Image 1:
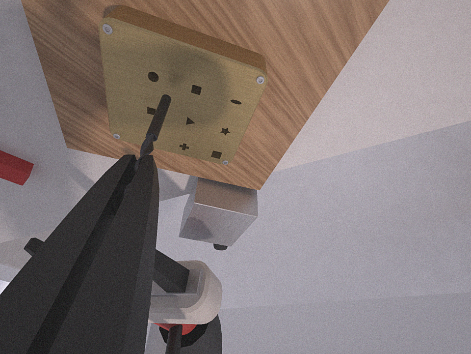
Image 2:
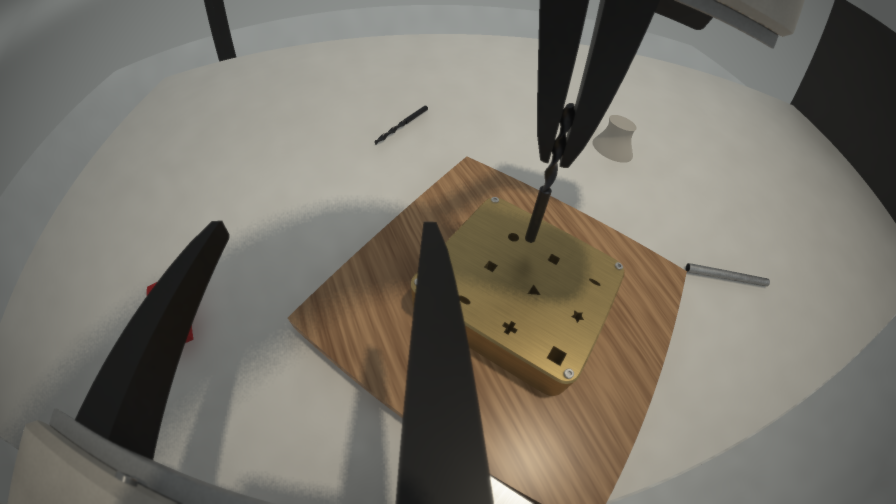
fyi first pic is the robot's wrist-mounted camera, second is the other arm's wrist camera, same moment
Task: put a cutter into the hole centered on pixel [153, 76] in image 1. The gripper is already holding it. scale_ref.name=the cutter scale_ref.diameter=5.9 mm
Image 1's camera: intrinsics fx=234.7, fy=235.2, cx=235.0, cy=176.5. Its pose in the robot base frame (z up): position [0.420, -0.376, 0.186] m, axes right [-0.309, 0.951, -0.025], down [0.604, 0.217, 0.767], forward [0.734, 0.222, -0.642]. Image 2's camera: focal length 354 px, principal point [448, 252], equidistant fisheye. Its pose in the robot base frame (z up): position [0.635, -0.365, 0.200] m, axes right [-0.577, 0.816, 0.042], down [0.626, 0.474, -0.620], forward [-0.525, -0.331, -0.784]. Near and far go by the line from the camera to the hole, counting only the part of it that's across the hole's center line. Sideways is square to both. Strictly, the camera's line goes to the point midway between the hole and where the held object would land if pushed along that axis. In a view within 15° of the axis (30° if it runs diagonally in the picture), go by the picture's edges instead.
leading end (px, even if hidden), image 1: [166, 98]
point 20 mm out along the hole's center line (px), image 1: [144, 94]
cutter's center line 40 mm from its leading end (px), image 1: [149, 143]
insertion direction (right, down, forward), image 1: [0.03, -0.77, 0.64]
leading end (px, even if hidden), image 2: [529, 239]
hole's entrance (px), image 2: [513, 237]
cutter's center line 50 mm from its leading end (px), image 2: [553, 165]
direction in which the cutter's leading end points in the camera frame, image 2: [-0.04, 0.62, 0.78]
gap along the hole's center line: 10 mm
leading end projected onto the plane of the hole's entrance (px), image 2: [525, 251]
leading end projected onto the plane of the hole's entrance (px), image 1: [170, 89]

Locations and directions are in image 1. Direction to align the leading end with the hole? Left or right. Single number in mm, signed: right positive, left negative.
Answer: -11

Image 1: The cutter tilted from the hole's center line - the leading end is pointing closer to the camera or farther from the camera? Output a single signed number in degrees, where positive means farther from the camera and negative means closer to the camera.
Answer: 0
